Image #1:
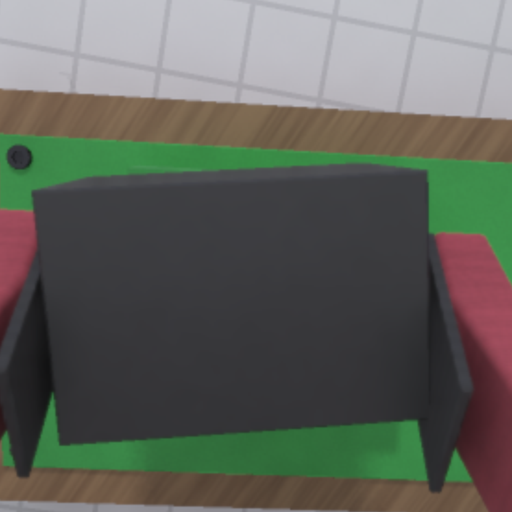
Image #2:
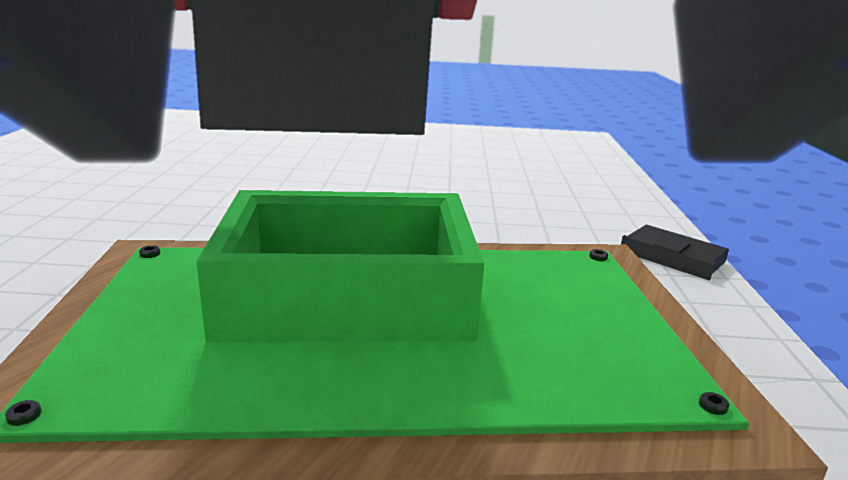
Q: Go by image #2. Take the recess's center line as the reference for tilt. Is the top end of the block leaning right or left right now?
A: Right
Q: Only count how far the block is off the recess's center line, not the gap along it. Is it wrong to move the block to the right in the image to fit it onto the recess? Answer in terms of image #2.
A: No
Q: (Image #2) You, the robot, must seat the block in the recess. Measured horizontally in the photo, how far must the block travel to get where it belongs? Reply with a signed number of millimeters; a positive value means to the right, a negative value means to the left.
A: +8.2 mm
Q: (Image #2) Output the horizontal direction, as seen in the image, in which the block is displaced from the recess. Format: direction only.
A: left
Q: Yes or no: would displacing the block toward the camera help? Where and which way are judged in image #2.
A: Yes
